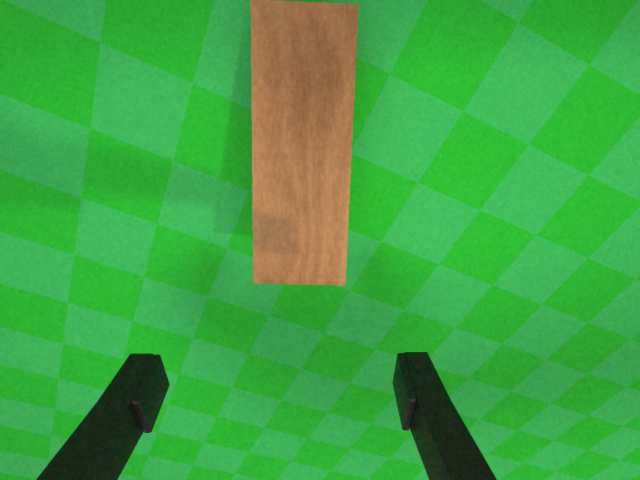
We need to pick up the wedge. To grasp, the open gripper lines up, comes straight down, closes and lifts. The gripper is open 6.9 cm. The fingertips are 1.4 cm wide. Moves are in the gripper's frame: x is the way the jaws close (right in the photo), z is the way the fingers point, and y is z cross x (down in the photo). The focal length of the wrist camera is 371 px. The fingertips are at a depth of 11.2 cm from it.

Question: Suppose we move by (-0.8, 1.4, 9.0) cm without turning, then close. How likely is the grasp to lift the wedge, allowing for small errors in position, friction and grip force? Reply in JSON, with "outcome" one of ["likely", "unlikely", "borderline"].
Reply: {"outcome": "likely"}

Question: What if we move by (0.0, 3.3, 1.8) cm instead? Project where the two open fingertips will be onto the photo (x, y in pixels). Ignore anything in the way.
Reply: (199, 387) and (376, 386)

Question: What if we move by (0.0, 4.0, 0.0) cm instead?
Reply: (188, 444) and (380, 442)
